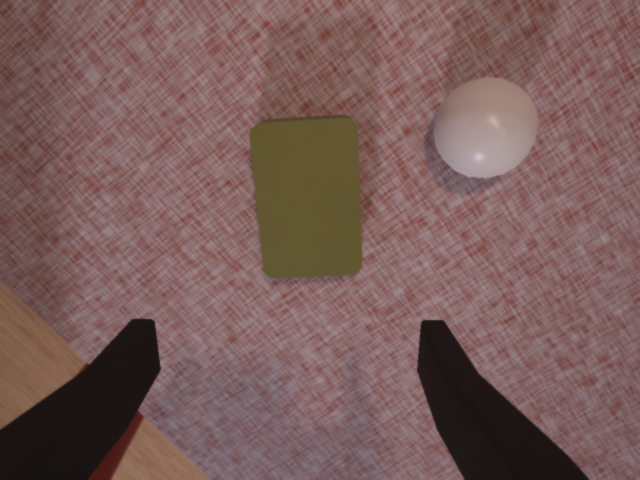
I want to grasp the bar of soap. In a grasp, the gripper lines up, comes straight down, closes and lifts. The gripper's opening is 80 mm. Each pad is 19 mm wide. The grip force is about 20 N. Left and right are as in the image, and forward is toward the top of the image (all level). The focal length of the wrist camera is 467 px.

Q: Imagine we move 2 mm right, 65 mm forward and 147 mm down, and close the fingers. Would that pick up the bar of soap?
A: No

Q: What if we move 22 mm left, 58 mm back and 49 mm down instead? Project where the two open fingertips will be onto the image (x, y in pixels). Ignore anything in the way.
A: (159, 400) and (339, 401)

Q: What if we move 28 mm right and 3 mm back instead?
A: (248, 356) and (507, 357)

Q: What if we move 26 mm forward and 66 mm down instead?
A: (203, 208) and (392, 209)

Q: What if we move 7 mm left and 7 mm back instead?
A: (137, 367) and (394, 368)

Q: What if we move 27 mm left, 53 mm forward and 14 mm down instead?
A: (62, 167) and (330, 168)

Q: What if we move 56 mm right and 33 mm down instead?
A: (338, 299) and (552, 300)

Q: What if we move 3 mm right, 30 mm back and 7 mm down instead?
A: (182, 411) and (417, 413)
